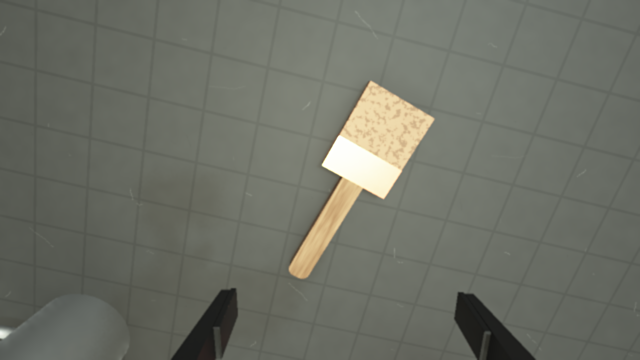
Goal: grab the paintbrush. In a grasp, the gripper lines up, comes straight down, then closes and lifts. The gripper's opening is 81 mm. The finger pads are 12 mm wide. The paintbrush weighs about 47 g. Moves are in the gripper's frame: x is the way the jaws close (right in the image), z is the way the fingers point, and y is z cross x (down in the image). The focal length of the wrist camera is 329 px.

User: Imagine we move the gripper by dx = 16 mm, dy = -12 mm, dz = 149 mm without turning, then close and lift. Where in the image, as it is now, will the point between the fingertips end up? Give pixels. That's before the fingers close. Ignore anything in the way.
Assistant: [353, 172]

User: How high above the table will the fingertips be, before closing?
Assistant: 5 mm

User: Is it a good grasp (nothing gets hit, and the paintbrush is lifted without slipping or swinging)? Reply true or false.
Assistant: true

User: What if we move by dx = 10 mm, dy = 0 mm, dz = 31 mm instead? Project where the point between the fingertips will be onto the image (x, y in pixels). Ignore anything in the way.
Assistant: [363, 261]

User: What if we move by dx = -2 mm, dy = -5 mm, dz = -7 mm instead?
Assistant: [341, 303]

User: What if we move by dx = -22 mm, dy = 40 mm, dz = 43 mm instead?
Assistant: [297, 316]

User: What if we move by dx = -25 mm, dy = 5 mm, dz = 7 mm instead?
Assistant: [280, 303]

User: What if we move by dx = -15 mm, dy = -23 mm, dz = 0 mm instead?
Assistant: [307, 247]
